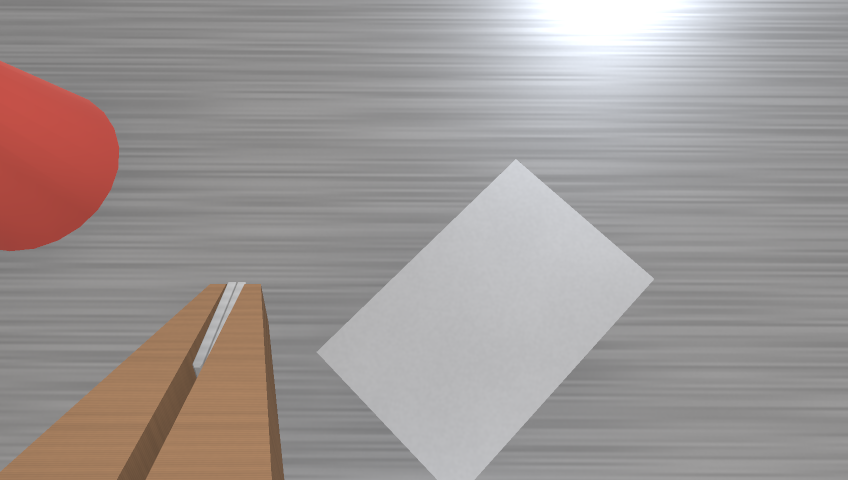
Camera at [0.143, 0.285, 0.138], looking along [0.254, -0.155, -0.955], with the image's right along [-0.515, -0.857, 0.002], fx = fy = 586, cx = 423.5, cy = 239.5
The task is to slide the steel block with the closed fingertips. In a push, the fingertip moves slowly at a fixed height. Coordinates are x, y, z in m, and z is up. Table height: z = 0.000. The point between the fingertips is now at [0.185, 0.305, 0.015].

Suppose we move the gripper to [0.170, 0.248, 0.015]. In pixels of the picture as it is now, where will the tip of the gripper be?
[504, 226]

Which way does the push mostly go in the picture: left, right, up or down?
right

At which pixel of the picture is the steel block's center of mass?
[478, 331]

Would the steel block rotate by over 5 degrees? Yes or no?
Yes

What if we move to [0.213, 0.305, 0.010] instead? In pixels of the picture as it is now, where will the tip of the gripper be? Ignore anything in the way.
[193, 199]
